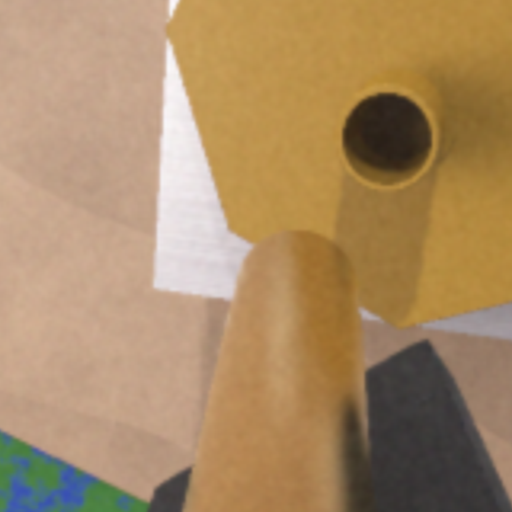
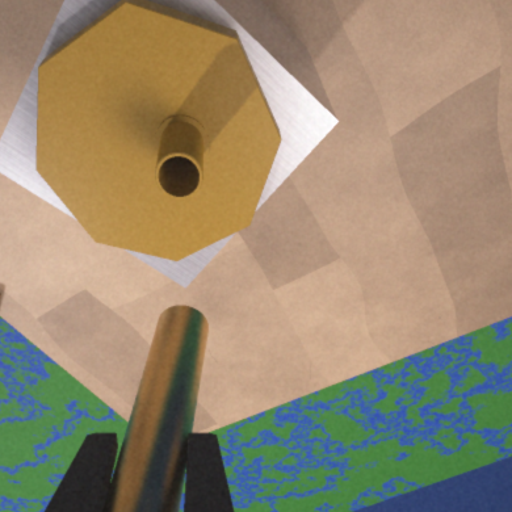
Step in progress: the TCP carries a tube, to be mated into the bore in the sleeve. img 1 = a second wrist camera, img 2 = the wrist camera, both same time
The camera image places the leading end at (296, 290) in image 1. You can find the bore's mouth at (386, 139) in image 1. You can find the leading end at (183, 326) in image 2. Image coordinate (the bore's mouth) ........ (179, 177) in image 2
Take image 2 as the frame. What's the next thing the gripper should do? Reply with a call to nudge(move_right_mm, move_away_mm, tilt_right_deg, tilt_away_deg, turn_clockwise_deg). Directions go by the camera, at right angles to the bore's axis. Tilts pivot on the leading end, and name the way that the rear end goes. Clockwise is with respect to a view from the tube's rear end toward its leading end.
nudge(-4.2, 2.2, 6, 4, 0)
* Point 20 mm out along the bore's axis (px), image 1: (376, 159)
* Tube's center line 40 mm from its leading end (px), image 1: (287, 442)
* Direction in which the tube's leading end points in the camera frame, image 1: [-0.02, -0.42, 0.91]
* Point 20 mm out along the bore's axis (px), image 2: (176, 206)
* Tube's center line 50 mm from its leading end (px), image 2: (144, 500)
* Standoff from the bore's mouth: 81.2 mm
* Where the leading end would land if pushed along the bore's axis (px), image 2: (191, 172)
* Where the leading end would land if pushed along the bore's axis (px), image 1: (369, 163)
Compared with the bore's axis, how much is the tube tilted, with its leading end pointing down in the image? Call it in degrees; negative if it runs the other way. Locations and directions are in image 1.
-1
